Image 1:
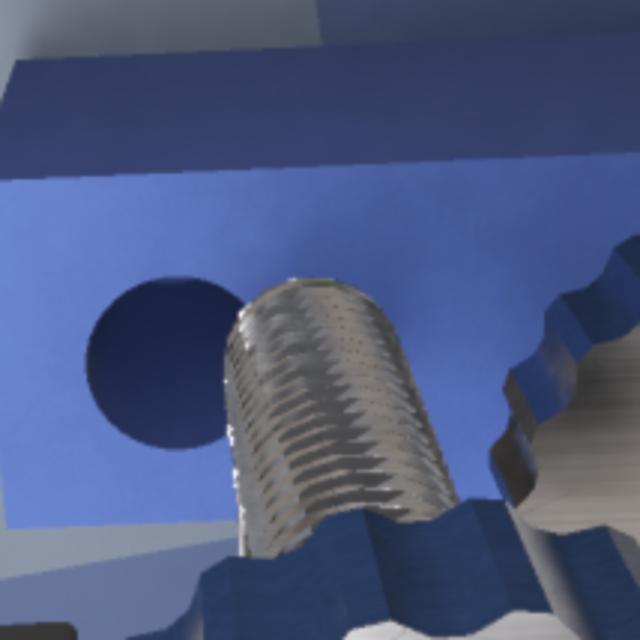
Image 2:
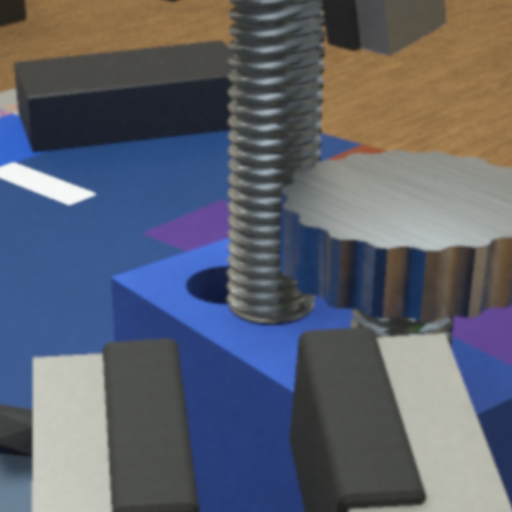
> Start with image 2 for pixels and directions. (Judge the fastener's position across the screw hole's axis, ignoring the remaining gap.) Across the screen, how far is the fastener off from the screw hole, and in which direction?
9.6 mm to the right
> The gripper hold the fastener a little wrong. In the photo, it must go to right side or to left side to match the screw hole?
Left side
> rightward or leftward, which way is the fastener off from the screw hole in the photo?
rightward
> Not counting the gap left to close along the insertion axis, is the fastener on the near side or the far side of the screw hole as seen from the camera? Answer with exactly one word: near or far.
near
